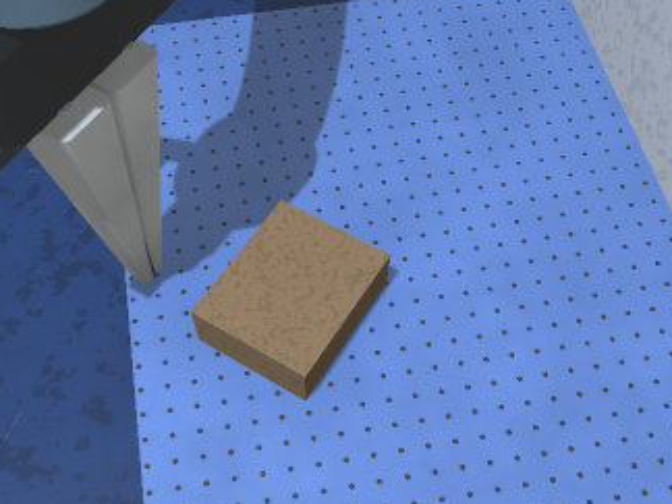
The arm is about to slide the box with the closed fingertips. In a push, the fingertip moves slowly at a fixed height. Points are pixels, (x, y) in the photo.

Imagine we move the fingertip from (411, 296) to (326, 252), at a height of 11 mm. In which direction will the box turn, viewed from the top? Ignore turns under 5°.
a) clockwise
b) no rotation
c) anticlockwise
c
